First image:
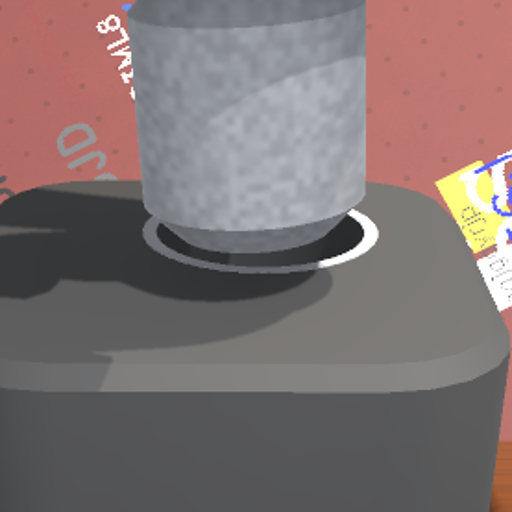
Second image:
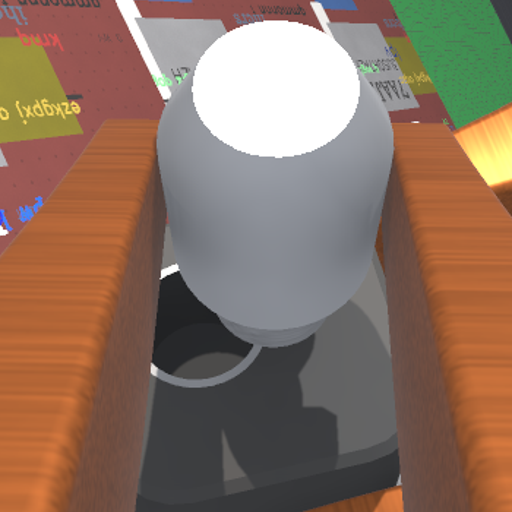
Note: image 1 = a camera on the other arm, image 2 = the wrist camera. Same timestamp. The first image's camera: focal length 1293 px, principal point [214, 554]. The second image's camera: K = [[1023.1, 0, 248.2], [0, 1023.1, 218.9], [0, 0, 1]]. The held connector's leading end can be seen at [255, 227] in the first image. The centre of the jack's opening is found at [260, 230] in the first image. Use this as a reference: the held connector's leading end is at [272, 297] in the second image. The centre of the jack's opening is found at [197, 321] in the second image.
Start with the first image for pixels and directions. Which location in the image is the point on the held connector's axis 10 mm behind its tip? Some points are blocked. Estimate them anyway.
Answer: [247, 46]
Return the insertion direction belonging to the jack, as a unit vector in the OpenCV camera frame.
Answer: [0.00, 0.84, 0.54]
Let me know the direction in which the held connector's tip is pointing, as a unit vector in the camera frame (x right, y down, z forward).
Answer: [0.06, 0.84, 0.53]
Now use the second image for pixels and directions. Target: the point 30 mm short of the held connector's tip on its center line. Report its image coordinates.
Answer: [274, 144]
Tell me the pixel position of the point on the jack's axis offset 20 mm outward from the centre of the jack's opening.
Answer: [184, 225]
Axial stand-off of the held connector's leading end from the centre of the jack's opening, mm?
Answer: 3.0 mm
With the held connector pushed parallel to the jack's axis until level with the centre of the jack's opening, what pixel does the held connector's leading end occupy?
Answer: [272, 310]
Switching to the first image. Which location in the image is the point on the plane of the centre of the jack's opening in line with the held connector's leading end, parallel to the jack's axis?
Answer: [254, 276]
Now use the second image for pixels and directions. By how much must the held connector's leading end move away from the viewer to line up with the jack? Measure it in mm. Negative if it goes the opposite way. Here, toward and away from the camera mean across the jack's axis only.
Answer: -0.8
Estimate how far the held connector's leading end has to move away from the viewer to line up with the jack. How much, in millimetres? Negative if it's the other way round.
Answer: -0.8
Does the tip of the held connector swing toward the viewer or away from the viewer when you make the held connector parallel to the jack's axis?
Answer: Toward
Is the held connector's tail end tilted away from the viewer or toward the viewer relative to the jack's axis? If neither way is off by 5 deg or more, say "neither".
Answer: neither
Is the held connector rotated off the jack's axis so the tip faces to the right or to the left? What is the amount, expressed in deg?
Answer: Right, 0.2 deg
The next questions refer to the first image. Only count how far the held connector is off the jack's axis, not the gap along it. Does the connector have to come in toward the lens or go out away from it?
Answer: out
